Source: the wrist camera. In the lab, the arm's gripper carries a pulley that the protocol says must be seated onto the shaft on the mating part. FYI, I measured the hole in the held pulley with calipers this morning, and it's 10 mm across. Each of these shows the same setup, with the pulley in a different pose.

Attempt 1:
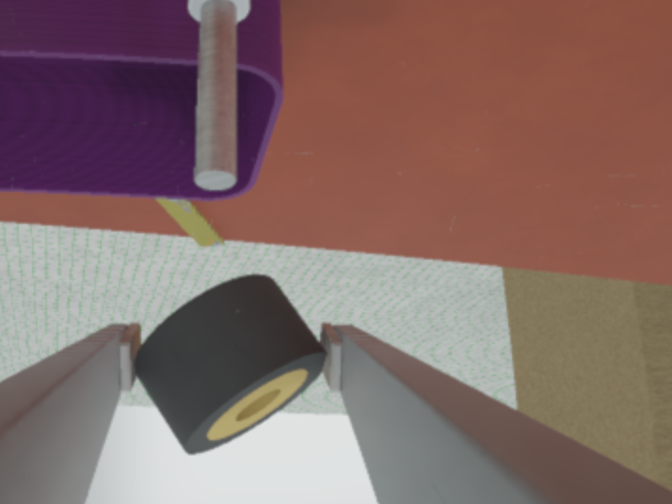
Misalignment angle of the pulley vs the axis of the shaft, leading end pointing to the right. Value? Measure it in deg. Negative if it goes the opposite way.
-32.5
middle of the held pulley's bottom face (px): [203, 325]

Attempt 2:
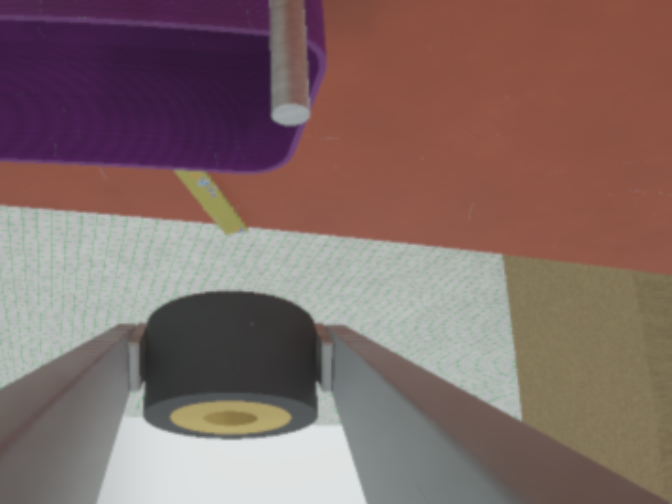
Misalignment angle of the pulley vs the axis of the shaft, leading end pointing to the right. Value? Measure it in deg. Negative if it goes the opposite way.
0.1
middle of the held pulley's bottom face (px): [230, 323]
